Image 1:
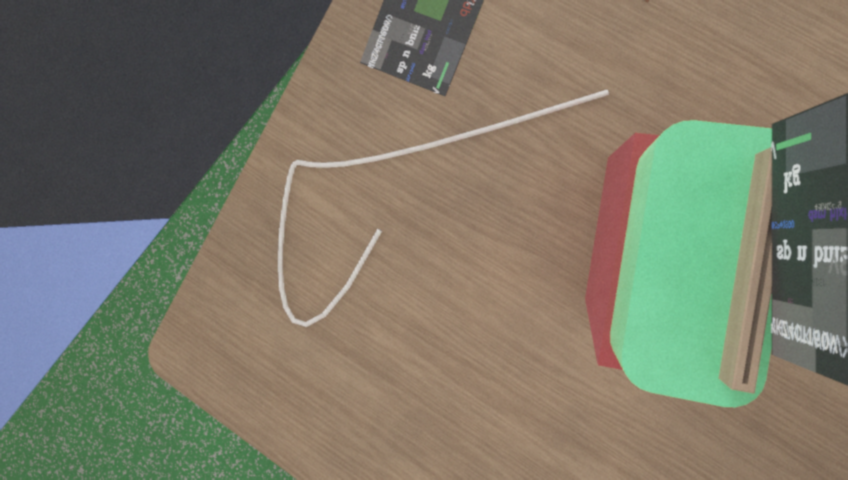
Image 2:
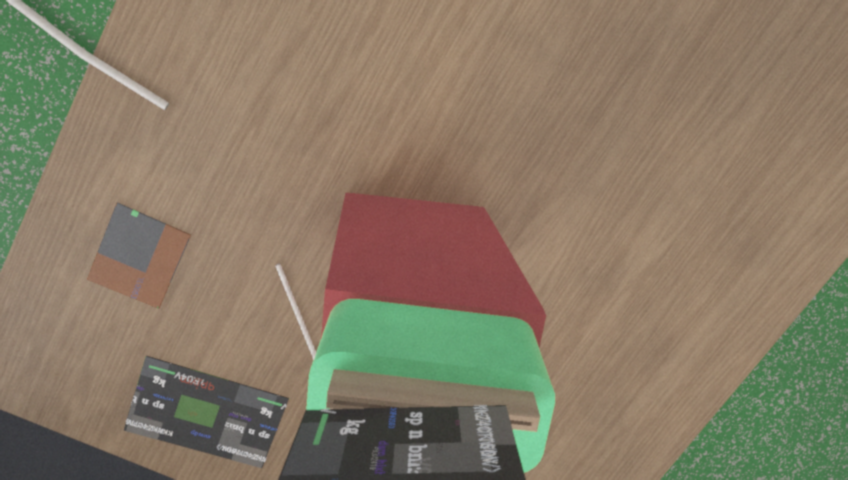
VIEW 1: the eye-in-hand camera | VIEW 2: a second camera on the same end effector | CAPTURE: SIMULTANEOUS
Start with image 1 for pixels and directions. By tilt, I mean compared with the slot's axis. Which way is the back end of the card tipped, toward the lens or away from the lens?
Away from the lens
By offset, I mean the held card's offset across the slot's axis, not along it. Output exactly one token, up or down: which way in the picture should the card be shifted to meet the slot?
down
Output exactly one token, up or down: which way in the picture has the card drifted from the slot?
up
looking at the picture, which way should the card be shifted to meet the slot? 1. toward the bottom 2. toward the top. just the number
1
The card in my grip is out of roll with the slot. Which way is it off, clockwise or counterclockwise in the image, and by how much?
Counterclockwise, by 9°.
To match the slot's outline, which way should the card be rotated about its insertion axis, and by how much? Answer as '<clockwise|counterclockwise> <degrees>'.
clockwise 9
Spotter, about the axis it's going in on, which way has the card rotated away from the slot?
Counterclockwise
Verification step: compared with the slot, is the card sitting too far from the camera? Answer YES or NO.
YES
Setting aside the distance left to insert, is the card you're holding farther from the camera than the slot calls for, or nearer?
Farther
